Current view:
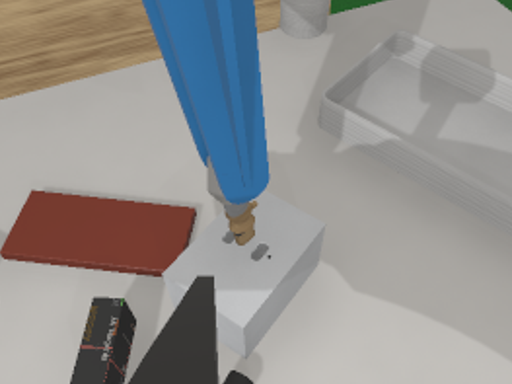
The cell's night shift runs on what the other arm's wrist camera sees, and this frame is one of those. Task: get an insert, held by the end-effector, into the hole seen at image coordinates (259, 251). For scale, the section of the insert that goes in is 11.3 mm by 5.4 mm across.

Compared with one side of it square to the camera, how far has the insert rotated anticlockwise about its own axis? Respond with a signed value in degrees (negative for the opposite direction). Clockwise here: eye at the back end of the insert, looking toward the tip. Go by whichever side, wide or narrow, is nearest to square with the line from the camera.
31
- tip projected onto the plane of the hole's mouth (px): (246, 243)
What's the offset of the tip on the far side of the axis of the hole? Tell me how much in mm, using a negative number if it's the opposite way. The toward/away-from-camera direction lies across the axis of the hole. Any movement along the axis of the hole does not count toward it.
5.3
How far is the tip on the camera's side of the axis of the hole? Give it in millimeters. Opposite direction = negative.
-5.3
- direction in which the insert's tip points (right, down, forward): [0.08, 0.50, 0.86]
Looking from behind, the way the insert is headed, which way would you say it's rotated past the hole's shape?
Clockwise.
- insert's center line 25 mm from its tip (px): (238, 208)
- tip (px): (245, 238)
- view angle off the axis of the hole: 33°
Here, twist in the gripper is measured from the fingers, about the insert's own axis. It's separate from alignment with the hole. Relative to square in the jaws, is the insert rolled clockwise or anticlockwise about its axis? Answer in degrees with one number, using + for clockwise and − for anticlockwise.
-16
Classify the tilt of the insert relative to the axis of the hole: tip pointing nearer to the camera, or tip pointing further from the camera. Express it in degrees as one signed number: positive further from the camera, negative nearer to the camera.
1
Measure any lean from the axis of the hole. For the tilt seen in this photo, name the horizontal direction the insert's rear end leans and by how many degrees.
Left, 6°
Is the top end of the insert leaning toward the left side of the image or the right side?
Left side
